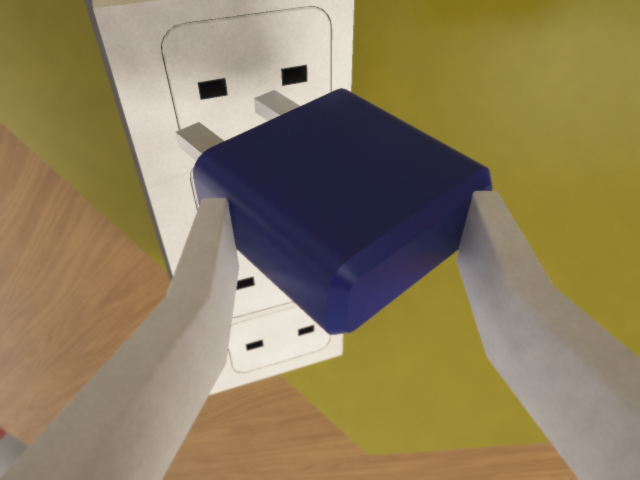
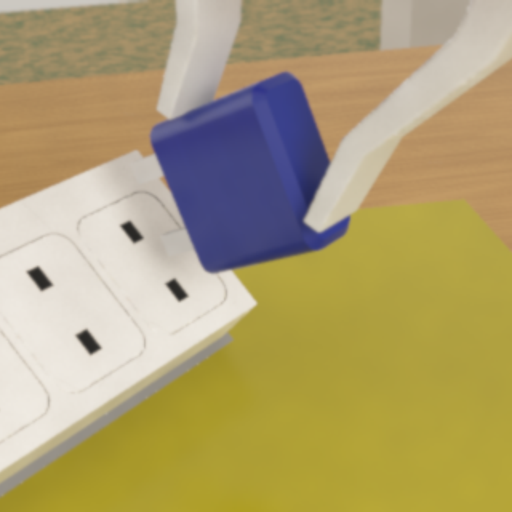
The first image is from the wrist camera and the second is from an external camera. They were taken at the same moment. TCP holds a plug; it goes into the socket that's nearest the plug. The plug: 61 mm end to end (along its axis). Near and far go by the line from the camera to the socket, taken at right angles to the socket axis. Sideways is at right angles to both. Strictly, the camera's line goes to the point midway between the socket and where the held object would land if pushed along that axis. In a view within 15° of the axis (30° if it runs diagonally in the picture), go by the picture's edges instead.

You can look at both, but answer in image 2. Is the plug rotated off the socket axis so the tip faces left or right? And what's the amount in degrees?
Left, 21°

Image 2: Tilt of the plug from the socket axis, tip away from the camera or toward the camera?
Away

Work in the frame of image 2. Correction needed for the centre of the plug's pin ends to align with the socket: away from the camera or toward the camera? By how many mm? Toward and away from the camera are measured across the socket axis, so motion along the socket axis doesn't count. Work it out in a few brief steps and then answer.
Image 2: tip at [153, 208], socket at [154, 260]
Image 1: tip at [227, 116], socket at [254, 82]
Let g be the gap along the axis, d the offset away from image 2's camera, and s the offset to the right in image 2
s ≈ -10.0 mm
In image 2 it looks 11.1 mm out along the axis: 0.69 g + 0.73 d + 0.02 s = 11.1
In image 1 it looks 3.7 mm out along the axis: 0.48 g - 0.87 d + 0.08 s = 3.7
Solving: g = 13.8 mm, d = 2.4 mm
Answer: Toward, 2.4 mm

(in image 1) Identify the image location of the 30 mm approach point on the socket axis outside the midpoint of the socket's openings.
[287, 141]

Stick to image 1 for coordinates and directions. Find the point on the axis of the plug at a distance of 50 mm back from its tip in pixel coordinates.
[378, 223]

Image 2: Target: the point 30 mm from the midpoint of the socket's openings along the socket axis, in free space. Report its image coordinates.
[203, 204]

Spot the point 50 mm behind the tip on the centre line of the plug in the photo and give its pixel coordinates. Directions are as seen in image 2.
[277, 169]

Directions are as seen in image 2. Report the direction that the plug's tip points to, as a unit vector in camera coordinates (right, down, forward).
[-0.67, 0.07, 0.73]

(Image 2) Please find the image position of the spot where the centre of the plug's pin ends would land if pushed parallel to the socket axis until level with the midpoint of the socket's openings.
[132, 234]

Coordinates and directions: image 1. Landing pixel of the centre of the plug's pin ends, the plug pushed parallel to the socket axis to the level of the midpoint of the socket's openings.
[216, 90]
